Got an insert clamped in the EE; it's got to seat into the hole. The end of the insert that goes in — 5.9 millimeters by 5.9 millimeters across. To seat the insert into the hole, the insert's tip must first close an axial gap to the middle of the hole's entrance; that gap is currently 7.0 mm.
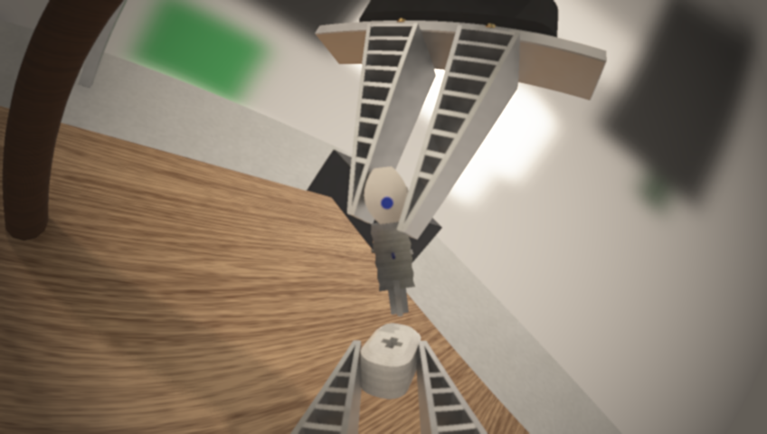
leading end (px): (399, 312)
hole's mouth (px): (392, 342)
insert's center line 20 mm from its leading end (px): (392, 256)
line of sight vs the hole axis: 57.9°
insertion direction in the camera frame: [-0.07, 0.99, 0.13]
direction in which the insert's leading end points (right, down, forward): [0.12, 0.98, 0.14]
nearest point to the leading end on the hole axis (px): (393, 323)
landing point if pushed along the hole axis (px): (398, 330)
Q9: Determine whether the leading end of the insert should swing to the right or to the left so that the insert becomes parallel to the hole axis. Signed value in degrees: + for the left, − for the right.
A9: 10.7
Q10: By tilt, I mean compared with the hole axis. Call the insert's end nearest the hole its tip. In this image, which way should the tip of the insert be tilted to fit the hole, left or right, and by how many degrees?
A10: Left, 10.7 degrees
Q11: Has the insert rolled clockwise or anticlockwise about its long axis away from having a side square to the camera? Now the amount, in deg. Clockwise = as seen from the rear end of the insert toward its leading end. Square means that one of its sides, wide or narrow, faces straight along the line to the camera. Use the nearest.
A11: anticlockwise, 1.7°
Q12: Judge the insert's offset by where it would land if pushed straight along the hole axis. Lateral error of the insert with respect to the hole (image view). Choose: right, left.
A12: Right
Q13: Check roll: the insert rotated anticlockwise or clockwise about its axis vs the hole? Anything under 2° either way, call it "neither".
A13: anticlockwise
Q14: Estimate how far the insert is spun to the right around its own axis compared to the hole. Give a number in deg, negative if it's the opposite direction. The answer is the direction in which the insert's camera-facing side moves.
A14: 21.0
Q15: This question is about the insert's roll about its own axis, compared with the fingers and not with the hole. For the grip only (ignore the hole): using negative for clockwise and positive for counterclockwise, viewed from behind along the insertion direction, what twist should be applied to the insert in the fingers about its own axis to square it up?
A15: -29.1°
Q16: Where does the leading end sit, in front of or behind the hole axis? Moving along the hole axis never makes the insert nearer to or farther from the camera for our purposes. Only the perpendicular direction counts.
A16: behind
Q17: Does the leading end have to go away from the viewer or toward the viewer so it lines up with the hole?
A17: toward
